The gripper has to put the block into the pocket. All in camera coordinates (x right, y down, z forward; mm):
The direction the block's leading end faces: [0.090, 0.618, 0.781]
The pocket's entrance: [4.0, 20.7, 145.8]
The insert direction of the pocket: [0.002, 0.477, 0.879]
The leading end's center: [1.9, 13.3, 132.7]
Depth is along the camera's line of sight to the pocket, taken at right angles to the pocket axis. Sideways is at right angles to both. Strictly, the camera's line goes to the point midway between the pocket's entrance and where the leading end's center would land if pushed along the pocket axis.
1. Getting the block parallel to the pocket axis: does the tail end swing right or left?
right

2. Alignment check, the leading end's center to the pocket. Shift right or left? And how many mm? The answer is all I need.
right, 2.1 mm

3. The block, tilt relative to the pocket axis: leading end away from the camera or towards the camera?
towards
